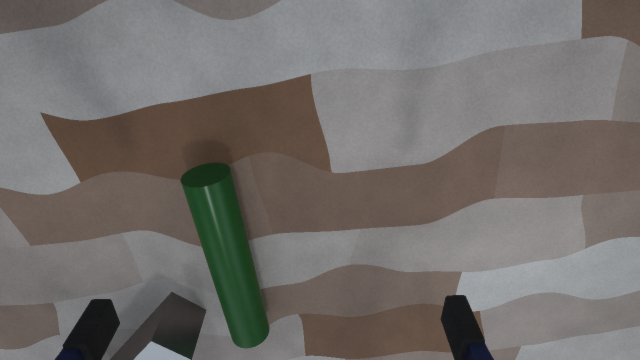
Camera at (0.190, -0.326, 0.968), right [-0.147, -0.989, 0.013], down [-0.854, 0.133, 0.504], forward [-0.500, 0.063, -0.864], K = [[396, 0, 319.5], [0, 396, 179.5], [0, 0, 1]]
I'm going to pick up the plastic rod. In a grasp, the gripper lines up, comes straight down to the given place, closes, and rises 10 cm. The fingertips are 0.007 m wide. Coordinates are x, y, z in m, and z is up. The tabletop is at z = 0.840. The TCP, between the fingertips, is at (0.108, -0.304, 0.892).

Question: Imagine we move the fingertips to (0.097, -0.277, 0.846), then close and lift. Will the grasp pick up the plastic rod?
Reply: Yes.

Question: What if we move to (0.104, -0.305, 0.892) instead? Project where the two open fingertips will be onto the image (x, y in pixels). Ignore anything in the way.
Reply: (126, 319) and (446, 315)

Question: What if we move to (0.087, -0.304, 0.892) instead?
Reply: (145, 359) and (441, 356)

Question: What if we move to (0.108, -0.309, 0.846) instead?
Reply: (183, 212) and (422, 210)

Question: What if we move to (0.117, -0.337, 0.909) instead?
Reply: (213, 327) and (617, 322)

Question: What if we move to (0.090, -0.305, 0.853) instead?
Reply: (183, 262) and (416, 259)
